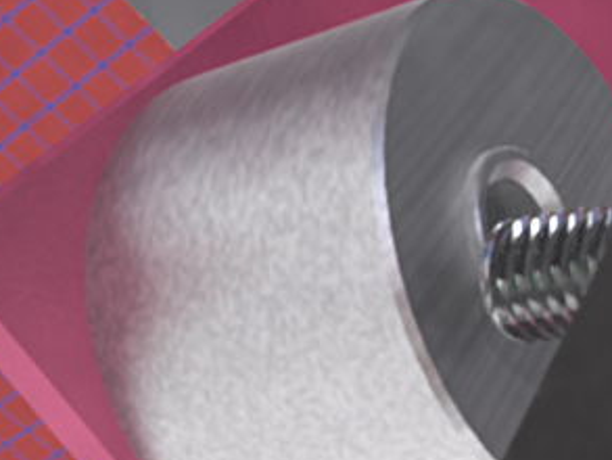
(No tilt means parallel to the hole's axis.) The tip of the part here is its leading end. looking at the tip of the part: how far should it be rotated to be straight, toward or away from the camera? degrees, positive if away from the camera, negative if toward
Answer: -7°
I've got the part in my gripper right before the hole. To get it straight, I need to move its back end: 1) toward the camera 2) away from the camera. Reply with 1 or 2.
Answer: 2
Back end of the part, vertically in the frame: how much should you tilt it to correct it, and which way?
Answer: 8°, up
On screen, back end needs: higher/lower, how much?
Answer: Higher, 8°
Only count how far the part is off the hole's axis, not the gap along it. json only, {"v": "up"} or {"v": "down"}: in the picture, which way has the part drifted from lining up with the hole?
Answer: {"v": "down"}
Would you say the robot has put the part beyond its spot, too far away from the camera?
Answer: No
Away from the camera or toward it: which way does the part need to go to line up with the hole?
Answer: away
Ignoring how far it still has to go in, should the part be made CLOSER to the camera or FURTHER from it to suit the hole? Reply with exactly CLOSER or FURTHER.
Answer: FURTHER
